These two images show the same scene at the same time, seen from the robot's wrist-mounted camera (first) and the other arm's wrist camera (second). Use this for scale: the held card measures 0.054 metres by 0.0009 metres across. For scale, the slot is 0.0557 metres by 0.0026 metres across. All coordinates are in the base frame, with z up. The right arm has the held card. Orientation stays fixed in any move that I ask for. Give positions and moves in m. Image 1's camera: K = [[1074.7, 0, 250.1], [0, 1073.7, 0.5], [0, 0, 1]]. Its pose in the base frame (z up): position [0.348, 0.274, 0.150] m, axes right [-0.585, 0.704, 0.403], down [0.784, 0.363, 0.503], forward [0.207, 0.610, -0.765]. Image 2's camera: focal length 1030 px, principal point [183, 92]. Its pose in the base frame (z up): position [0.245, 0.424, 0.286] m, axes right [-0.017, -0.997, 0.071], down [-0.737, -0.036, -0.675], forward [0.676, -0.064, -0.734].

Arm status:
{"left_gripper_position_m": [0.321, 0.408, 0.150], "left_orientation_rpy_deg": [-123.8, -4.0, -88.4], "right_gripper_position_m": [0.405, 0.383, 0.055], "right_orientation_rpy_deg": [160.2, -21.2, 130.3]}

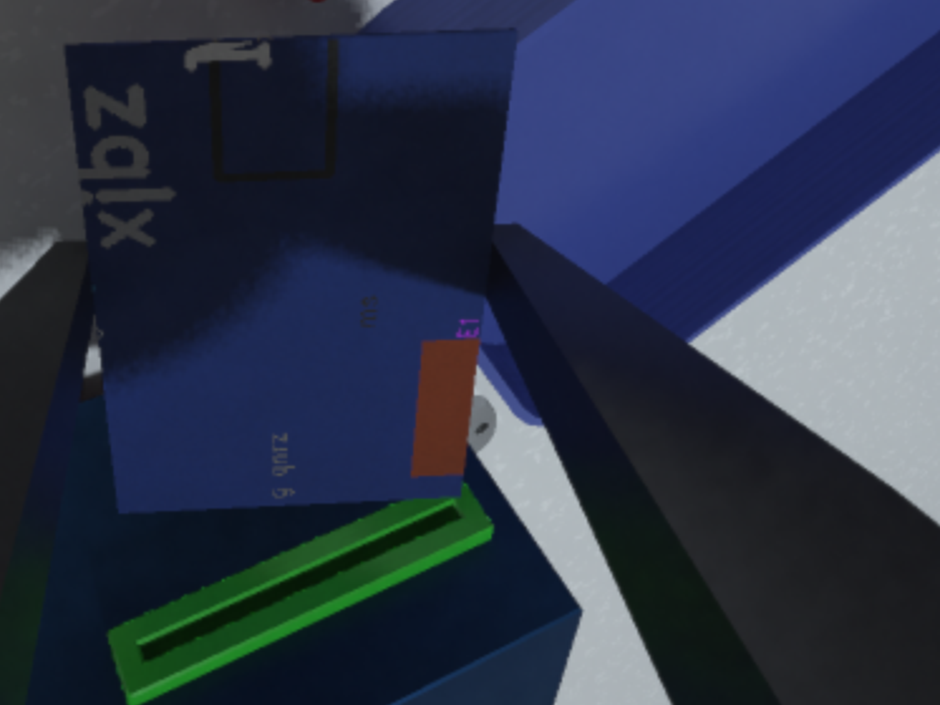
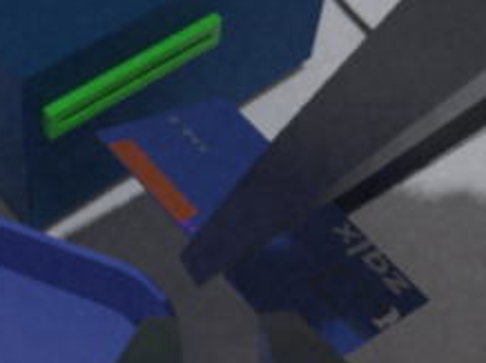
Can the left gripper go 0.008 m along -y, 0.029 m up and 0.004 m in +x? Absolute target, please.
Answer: [0.325, 0.400, 0.179]
